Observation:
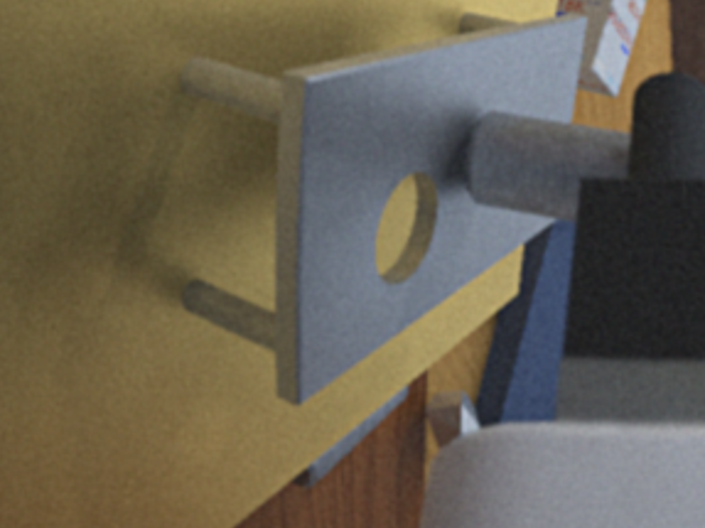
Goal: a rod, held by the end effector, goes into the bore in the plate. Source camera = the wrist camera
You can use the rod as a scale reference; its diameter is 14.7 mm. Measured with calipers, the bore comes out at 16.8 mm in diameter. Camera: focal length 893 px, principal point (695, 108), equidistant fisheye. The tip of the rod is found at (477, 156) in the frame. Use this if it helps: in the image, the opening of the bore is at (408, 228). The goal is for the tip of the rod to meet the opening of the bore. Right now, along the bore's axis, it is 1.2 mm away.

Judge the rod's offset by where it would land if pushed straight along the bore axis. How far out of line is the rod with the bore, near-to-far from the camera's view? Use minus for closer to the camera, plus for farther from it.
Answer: +13 mm
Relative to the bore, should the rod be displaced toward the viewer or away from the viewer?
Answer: Toward the viewer
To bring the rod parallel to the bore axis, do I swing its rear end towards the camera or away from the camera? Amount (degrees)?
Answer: 9° towards
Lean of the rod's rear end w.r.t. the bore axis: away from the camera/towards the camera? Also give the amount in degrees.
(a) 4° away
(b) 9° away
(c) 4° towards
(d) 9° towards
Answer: b
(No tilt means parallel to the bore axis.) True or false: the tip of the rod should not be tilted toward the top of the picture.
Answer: False
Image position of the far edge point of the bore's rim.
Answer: (433, 233)
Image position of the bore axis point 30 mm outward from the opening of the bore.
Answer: (603, 289)
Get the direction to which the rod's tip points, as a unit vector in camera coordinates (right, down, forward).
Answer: [-0.99, -0.16, 0.04]
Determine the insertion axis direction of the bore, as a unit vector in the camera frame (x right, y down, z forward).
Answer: [-0.95, -0.22, 0.21]
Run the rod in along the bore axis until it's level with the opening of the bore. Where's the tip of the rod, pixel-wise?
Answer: (470, 154)
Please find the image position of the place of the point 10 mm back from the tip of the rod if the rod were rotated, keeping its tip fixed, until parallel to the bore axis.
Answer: (534, 171)
